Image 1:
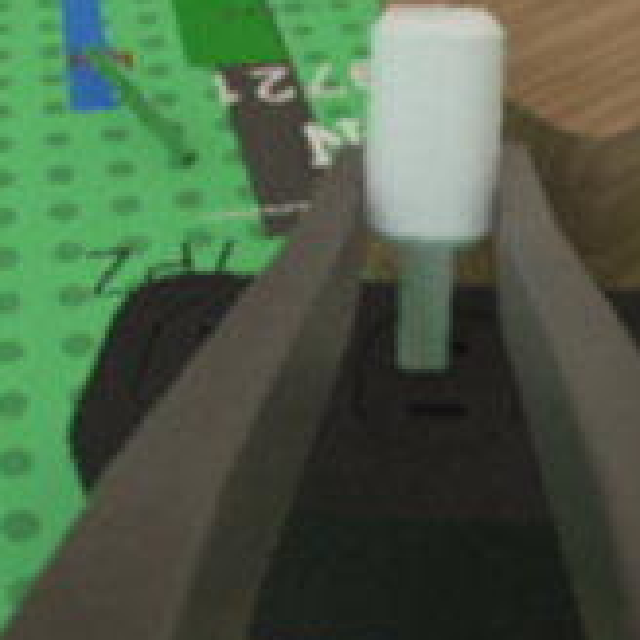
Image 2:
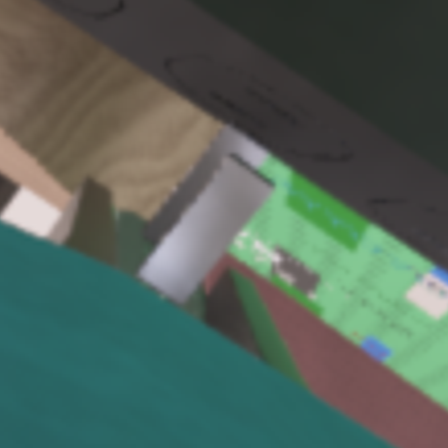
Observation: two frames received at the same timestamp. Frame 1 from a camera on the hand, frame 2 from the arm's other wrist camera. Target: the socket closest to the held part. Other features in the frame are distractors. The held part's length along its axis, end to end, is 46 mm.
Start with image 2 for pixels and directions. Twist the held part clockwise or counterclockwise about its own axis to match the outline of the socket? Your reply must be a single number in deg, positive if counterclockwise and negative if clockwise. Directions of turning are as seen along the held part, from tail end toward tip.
-3
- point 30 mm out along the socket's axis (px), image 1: [438, 202]
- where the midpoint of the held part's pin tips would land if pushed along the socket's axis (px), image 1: [422, 375]
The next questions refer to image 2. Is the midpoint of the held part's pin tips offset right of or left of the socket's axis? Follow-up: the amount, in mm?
2 mm right
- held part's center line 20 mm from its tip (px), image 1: [429, 210]
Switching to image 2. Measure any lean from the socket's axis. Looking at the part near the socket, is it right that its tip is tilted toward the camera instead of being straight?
Yes
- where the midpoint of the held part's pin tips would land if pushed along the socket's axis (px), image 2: [270, 119]
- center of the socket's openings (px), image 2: [254, 108]
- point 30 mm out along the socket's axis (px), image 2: [122, 332]
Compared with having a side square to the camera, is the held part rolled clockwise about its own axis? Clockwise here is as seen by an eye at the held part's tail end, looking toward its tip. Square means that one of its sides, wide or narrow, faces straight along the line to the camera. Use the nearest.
yes
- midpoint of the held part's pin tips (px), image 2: [252, 151]
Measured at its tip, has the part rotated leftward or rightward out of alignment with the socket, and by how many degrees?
Rightward, 8°
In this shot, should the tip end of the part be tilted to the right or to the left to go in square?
It should be tilted to the left.
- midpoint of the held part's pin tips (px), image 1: [422, 352]
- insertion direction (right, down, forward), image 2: [0.52, -0.83, 0.17]
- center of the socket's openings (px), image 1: [439, 375]
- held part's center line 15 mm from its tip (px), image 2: [175, 246]
